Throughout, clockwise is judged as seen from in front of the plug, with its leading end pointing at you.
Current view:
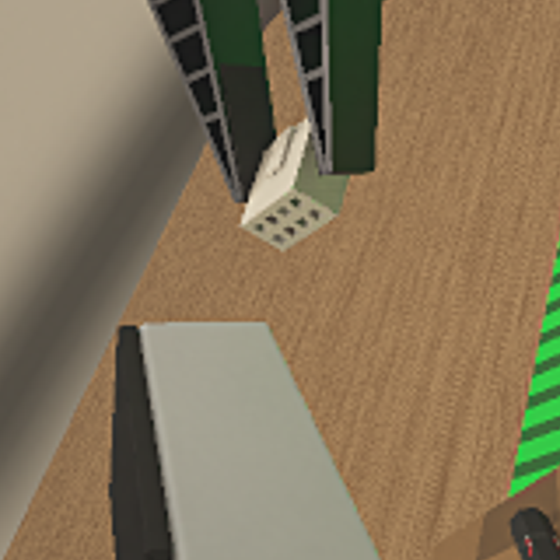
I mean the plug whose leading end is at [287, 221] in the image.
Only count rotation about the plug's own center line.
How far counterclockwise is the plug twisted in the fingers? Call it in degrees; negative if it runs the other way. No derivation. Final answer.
+13
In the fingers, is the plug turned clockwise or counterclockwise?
counterclockwise
